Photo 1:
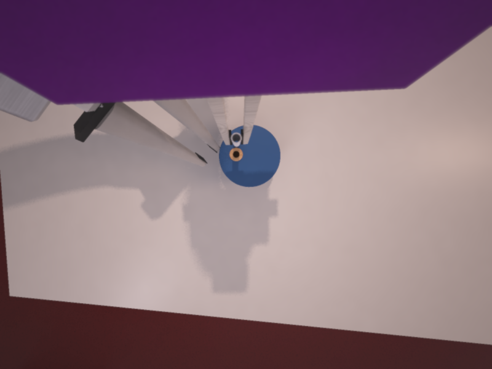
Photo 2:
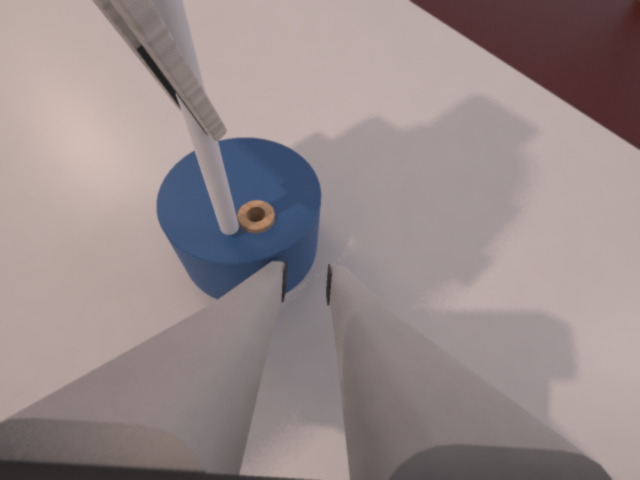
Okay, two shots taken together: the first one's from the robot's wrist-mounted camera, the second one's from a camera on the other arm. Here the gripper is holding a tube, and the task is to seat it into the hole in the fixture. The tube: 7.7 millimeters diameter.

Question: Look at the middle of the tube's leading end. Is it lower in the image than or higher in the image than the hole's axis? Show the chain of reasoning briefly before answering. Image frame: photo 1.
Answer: Tip at (236, 143), hole at (236, 154)
Gap along the axis ≈ 1.4 mm
Pushed straight in, it lands at (236, 143)
Its miss has a component of 11.0 px toward the top of the picture
Scale that way ≈ 0.84 px/mm
Offset = 11.0 / 0.84 = 13.1 mm
Answer: higher

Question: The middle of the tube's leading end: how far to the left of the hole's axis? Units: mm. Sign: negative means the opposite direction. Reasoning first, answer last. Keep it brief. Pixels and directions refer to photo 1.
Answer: Tip at (236, 143), hole at (236, 154)
Gap along the axis ≈ 1.4 mm
Pushed straight in, it lands at (236, 143)
Its miss has a component of 0.5 px to the right
Scale that way ≈ 0.83 px/mm
Offset = 0.5 / 0.83 = 0.6 mm
Answer: -0.6
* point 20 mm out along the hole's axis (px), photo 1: (236, 154)
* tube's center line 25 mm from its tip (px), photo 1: (236, 142)
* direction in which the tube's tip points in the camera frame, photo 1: [-0.03, -0.18, 0.98]
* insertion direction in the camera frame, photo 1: [-0.03, -0.18, 0.98]
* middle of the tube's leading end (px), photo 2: (229, 227)
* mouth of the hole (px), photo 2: (255, 214)
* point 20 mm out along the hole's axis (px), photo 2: (250, 184)
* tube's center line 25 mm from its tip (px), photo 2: (218, 188)
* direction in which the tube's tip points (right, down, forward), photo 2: [-0.03, 0.54, 0.84]
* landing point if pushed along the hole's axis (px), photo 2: (230, 229)
